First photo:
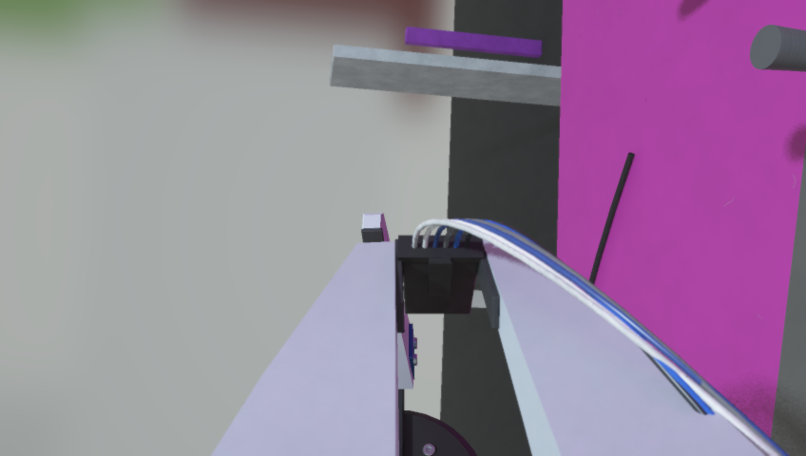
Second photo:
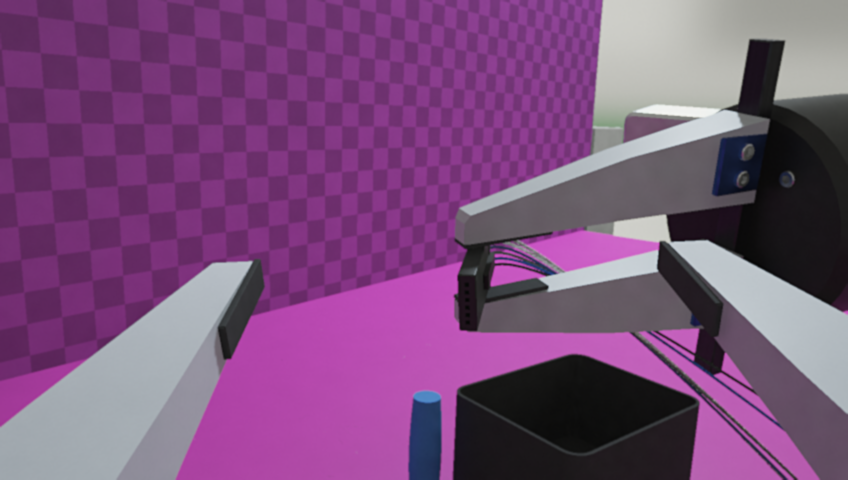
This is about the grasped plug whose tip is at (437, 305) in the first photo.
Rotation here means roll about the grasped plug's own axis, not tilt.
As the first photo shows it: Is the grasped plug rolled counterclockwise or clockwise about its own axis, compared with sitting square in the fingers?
Clockwise
